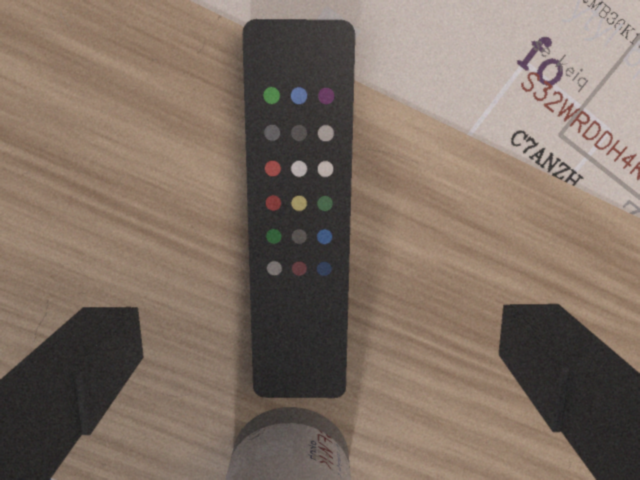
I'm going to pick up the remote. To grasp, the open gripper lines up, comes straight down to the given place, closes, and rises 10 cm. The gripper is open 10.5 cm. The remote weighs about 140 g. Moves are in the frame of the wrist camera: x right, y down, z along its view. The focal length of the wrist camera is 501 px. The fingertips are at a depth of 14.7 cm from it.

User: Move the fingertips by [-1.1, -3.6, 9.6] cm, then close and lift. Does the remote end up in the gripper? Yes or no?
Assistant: Yes
